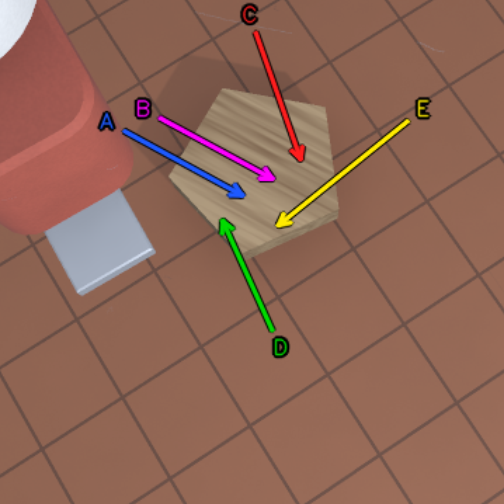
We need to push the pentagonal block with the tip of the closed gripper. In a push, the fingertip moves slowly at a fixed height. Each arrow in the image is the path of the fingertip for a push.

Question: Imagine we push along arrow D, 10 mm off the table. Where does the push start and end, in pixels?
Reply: From [272, 330] to [222, 220]

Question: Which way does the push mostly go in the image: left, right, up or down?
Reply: up

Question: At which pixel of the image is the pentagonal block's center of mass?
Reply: [260, 171]

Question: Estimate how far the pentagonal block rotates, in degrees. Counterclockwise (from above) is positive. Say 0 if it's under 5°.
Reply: -23
